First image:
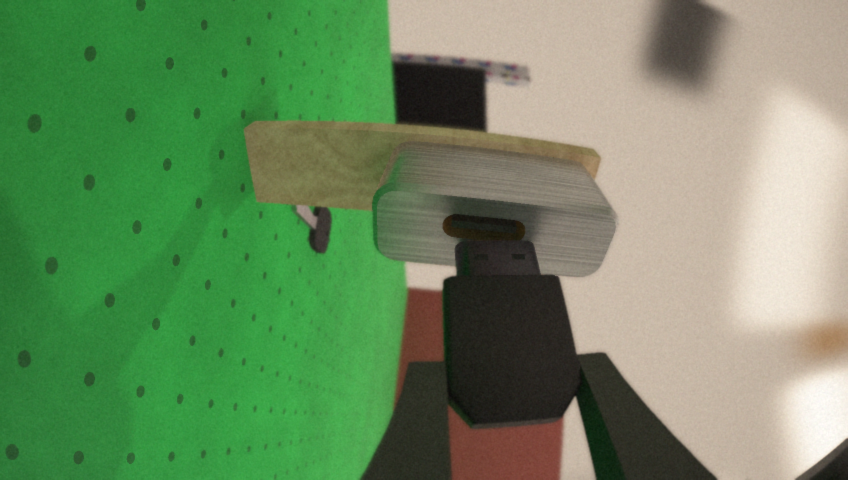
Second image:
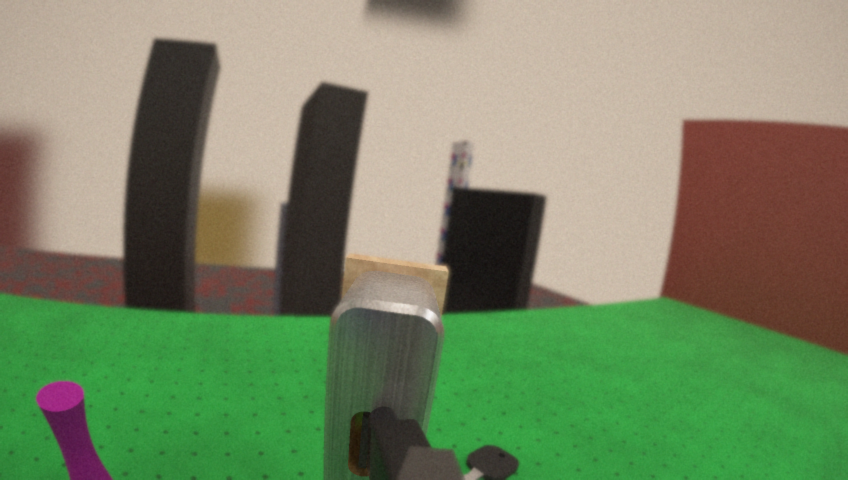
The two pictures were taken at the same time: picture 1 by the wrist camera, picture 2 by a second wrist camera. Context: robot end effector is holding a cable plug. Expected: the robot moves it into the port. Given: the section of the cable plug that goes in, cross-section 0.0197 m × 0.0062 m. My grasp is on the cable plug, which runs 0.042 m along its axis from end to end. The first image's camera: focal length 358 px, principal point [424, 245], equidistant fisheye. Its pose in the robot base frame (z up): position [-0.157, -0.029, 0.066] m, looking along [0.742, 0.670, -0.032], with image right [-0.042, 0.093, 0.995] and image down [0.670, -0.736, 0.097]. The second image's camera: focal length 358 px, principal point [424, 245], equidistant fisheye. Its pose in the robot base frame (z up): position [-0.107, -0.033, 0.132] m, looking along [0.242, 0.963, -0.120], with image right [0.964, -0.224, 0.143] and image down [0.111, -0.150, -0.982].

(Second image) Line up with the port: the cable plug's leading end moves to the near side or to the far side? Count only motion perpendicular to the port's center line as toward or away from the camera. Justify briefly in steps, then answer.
The second image: tip at [381, 443], port at [363, 446]
The first image: tip at [494, 247], port at [484, 228]
Let g be the gap along the axis, d the offset away from the second image's camera, and s the offset to the right in the second image
s ≈ 3.8 mm
In the second image it looks -1.3 mm out along the axis: 0.64 g + 0.76 d - 0.03 s = -1.3
In the first image it looks 2.1 mm across the axis (right is positive): -0.97 d - 0.26 s = 2.1
Solving: g = 1.9 mm, d = -3.2 mm
Final answer: Far side
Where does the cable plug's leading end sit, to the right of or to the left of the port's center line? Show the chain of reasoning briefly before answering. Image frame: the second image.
Tip at [381, 443], port at [363, 446]
Gap along the axis ≈ 1.9 mm
Pushed straight in, it lands at [381, 438]
Its miss has a component of 16.8 px right
Scale that way ≈ 4.47 px/mm
Offset = 16.8 / 4.47 = 3.8 mm
Final answer: Right
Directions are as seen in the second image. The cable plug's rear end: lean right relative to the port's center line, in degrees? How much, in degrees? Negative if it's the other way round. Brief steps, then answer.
Tip at [381, 443]
10 mm back along its center line: [390, 471]
If it were straight, that would be at [378, 473]
The difference has a component of 12.0 px right
At about 5.16 px/mm, that's 12.0 / 5.16 = 2.3 mm
Its rear end leans asin(2.3 / 10) = 13° that way, so its tip points left
Final answer: 13
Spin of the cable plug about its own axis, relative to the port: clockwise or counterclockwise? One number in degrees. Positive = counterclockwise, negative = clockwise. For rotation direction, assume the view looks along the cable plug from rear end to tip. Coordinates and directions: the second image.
3
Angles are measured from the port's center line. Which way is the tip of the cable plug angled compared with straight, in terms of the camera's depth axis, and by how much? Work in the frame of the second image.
Away from the camera, 6°
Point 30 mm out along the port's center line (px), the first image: [492, 325]
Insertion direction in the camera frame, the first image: [0.08, -0.60, 0.80]
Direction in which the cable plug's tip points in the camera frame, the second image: [-0.28, -0.06, 0.96]
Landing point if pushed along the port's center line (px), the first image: [494, 243]
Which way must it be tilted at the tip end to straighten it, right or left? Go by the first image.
right
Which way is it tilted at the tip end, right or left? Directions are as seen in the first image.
left
